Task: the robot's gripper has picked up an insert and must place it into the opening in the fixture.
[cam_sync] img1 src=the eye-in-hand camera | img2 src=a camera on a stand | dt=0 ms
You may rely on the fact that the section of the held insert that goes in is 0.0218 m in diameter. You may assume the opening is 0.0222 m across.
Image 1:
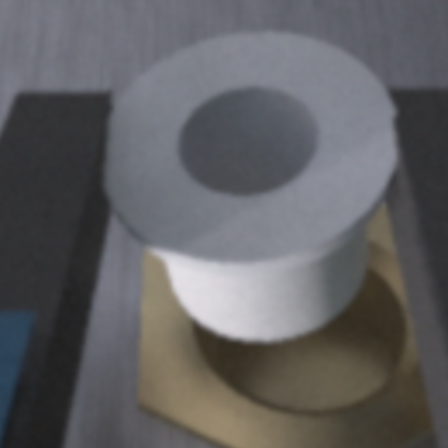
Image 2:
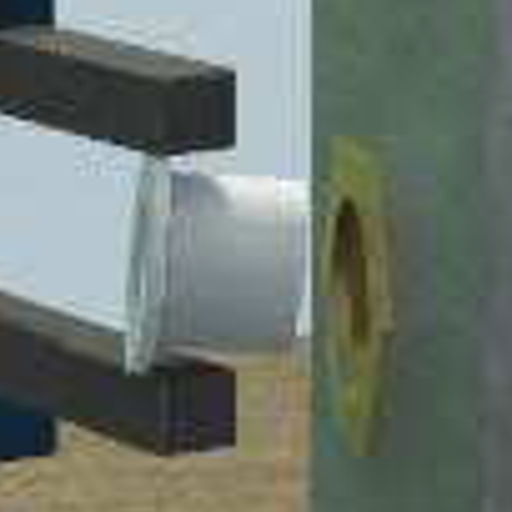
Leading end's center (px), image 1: (268, 254)
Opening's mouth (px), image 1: (309, 314)
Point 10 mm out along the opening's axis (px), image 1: (311, 258)
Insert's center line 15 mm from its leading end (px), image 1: (253, 168)
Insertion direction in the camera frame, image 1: [0.01, 0.69, 0.72]
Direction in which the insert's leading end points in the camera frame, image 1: [0.12, 0.64, 0.76]
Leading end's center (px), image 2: (294, 268)
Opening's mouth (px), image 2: (349, 297)
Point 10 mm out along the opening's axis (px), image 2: (270, 301)
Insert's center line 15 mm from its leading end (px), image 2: (175, 259)
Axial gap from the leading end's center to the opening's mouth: 7.5 mm
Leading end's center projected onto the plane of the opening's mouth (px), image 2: (353, 266)
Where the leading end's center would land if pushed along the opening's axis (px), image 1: (267, 295)
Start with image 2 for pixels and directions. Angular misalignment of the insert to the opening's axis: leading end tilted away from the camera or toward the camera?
Toward
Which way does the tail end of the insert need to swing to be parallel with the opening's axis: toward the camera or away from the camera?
Toward
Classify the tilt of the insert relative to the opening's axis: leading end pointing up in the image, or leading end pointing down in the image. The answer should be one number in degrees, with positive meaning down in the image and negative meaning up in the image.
7
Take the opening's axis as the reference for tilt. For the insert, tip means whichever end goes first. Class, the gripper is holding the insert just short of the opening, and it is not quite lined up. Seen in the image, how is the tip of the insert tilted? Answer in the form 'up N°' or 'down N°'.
down 7°
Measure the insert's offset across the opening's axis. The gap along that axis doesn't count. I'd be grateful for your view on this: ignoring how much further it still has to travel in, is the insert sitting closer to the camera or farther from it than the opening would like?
closer
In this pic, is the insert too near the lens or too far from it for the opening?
Too near
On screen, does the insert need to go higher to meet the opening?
No
